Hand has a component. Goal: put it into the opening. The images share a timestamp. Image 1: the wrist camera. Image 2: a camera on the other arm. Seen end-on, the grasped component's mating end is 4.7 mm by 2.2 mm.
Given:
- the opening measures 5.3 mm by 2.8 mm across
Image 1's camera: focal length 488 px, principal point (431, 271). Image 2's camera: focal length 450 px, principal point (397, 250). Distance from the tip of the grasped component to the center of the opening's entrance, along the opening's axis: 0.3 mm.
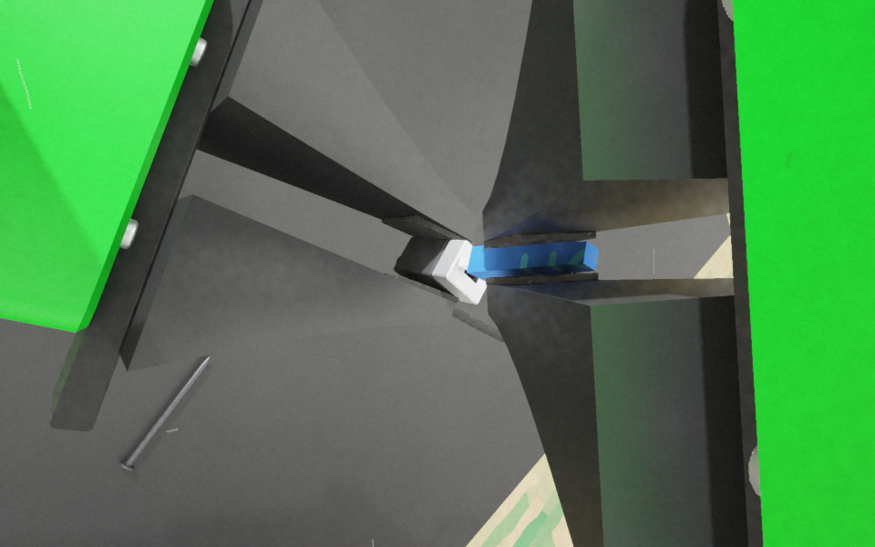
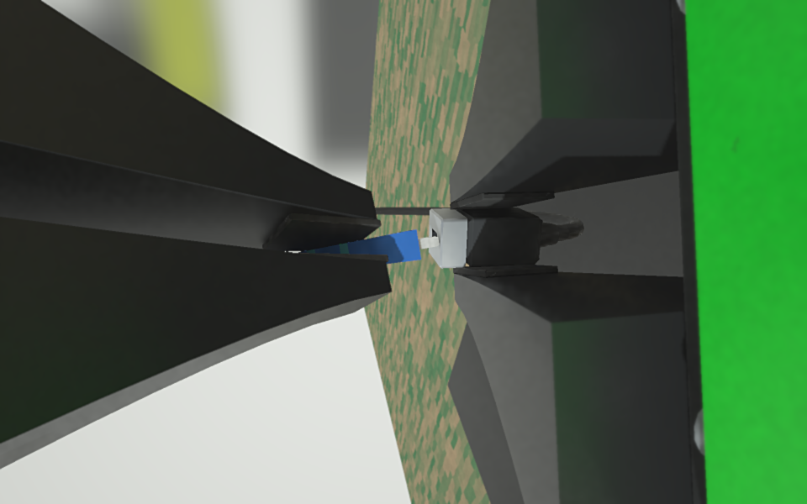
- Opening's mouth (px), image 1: (472, 273)
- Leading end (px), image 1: (464, 265)
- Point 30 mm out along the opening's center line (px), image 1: (573, 287)
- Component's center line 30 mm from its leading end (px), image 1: (567, 257)
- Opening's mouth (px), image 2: (434, 237)
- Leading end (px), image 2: (436, 241)
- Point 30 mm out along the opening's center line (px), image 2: (306, 240)
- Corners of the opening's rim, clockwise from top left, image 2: (432, 229), (436, 233), (436, 245), (432, 240)
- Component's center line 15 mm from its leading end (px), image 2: (372, 251)
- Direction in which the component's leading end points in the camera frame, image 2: [0.98, -0.16, 0.14]
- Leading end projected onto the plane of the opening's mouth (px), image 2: (438, 240)
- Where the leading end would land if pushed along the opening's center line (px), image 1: (463, 264)
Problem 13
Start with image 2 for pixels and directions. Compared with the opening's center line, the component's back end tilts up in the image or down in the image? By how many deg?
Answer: Down, 8°
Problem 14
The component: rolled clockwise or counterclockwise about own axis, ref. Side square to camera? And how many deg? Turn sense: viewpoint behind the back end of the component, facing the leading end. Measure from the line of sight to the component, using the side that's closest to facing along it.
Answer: Clockwise, 2°
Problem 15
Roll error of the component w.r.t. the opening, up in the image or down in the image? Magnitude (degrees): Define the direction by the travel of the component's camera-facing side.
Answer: Up, 13°
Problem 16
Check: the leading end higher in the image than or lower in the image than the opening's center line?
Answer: Lower
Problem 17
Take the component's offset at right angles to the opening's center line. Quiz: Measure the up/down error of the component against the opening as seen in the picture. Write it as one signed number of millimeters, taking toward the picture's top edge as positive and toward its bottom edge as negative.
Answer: -0.9 mm
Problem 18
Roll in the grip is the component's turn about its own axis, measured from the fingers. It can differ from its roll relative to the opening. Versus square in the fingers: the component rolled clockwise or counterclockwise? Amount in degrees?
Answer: Clockwise, 21°
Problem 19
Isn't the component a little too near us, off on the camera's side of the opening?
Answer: Yes
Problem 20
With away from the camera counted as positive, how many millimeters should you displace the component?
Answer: 3.9 mm
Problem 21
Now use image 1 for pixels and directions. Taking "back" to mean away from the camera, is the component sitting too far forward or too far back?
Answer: too far forward
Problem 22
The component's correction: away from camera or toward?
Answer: Away from the camera.
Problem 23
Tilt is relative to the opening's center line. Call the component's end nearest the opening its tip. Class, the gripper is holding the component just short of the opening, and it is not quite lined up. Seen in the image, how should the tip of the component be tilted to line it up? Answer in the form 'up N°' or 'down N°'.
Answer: up 8°
